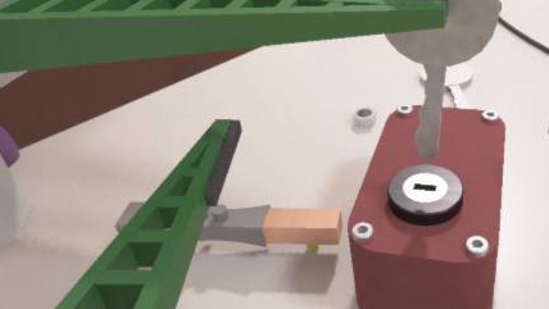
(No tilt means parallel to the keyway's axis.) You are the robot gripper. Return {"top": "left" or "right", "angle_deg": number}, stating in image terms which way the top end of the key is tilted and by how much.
{"top": "right", "angle_deg": 4}

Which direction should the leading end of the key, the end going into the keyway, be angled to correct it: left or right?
right
